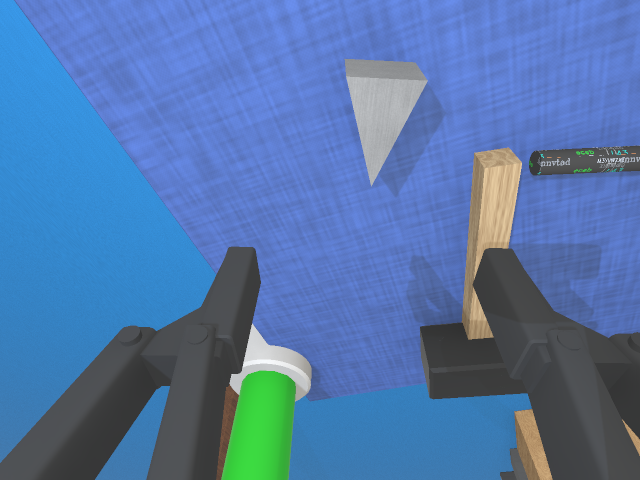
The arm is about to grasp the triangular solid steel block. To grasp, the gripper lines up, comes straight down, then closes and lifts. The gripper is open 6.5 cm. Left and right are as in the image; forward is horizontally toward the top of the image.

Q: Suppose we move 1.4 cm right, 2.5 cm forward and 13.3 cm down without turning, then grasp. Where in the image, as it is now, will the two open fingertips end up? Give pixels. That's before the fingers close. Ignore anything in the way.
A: (319, 65) and (441, 63)

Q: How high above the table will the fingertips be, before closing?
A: 1.7 cm

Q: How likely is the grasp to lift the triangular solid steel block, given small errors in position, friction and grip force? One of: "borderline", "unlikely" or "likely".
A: likely
